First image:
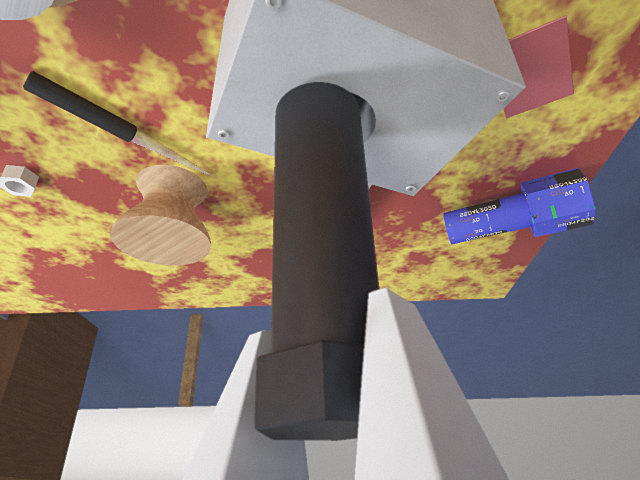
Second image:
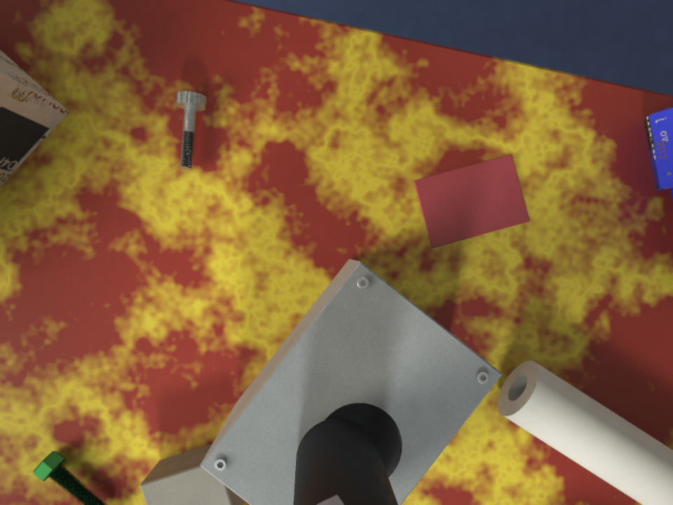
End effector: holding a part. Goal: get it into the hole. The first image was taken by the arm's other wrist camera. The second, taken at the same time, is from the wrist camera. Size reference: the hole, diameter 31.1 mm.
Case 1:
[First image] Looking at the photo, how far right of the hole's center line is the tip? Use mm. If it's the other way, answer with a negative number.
-5
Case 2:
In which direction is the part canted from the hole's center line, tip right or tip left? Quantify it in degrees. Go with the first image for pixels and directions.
Left, 1°
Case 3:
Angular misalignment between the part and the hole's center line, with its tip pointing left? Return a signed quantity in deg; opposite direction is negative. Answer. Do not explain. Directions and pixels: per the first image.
1
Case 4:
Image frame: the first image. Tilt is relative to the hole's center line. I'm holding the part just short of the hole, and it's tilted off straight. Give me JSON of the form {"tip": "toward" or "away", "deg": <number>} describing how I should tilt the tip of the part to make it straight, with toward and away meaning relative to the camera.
{"tip": "away", "deg": 2}
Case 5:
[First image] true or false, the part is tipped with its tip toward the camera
true
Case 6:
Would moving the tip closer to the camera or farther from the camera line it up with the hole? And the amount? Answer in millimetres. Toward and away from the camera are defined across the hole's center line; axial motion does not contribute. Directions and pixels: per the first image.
Farther, 7 mm
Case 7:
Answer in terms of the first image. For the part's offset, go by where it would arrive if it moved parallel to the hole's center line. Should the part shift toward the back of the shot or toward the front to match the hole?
Toward the back
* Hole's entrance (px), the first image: [333, 124]
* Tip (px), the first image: [317, 115]
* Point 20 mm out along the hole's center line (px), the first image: [334, 166]
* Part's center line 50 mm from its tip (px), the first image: [323, 240]
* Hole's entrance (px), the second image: [359, 446]
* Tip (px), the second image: [337, 459]
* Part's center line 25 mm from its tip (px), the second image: [342, 493]
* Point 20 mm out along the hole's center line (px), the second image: [363, 470]
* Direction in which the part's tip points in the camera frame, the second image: [-0.05, 0.02, 1.00]
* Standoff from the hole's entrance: 3 mm
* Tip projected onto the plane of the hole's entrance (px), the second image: [337, 456]
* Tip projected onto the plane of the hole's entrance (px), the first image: [317, 110]
